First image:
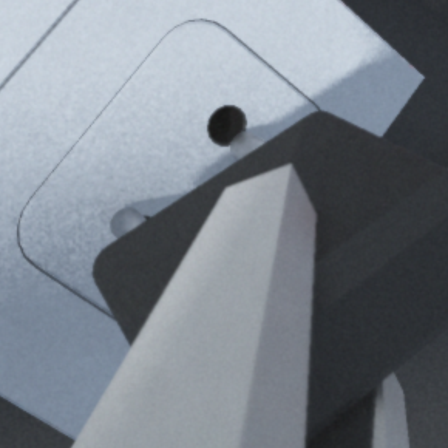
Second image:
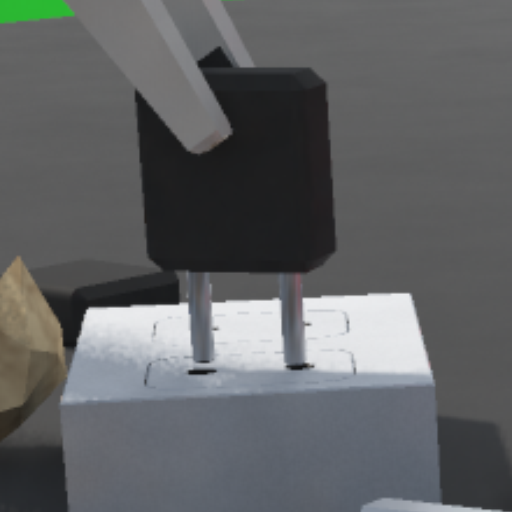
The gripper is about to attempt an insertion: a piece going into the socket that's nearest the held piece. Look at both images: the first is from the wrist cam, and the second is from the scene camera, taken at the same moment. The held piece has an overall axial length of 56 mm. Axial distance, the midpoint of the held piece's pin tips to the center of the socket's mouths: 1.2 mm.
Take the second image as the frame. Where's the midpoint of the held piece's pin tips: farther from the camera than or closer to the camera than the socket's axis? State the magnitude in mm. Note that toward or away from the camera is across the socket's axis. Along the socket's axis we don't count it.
0.1 mm farther
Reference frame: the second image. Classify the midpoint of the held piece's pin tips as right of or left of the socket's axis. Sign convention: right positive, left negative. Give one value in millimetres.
-0.1
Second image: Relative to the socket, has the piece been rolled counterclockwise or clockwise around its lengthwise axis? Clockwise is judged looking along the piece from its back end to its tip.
Clockwise
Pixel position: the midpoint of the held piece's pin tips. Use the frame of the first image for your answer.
[185, 182]
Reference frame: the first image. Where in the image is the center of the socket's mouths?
[184, 180]
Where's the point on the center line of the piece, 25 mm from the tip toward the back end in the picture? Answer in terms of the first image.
[249, 236]
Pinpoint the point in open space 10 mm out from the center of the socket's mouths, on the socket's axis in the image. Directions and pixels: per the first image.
[207, 199]
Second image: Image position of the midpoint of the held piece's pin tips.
[249, 362]
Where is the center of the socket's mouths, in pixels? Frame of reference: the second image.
[250, 369]
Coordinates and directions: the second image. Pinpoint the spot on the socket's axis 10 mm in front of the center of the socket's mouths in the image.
[247, 318]
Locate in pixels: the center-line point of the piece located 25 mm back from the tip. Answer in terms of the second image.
[240, 234]
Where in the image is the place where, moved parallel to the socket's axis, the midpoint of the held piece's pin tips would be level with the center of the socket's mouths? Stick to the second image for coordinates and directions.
[250, 369]
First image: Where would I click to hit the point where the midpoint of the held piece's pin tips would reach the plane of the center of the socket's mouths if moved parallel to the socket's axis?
[183, 180]
